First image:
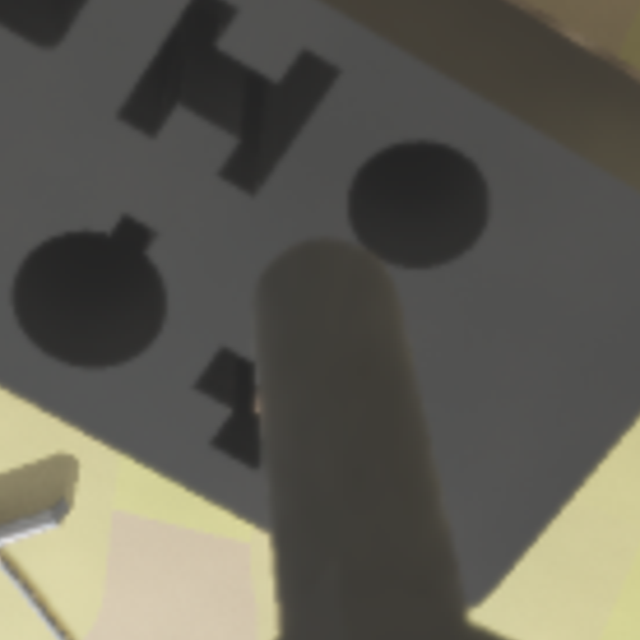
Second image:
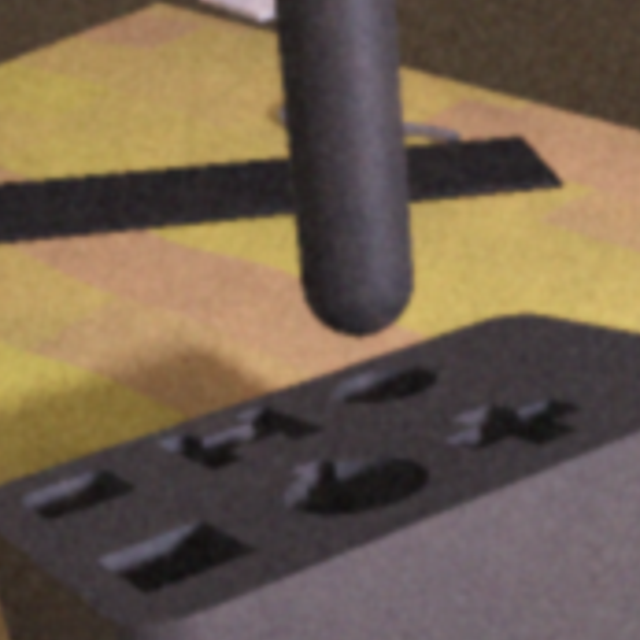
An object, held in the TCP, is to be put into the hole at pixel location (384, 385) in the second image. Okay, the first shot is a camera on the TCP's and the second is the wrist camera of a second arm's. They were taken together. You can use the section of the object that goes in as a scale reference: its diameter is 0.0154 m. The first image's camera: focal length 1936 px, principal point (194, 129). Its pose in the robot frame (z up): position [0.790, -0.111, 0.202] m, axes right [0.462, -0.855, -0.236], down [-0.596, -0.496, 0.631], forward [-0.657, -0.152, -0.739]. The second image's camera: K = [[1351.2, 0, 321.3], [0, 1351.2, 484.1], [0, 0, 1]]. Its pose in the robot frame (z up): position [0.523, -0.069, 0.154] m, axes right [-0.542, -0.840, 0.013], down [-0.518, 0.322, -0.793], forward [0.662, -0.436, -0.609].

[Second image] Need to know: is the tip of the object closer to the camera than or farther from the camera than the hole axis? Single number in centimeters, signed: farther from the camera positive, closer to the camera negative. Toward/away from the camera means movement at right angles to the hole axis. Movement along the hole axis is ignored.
-1.09

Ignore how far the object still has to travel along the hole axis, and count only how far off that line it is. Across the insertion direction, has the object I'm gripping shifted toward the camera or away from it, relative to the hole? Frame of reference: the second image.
It has shifted toward the camera.

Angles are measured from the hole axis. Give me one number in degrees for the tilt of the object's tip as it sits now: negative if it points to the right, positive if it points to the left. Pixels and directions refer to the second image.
+5°
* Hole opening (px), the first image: (418, 205)
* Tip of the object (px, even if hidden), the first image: (320, 275)
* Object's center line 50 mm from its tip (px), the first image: (366, 582)
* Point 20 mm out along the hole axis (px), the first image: (425, 291)
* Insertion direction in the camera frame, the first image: [0.07, -0.40, 0.92]
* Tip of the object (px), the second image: (362, 335)
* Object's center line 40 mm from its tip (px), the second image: (336, 27)
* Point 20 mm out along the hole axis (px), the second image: (363, 251)
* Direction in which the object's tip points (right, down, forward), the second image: [0.09, 0.95, 0.30]
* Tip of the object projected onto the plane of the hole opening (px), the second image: (374, 410)
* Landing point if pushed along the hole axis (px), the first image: (320, 229)
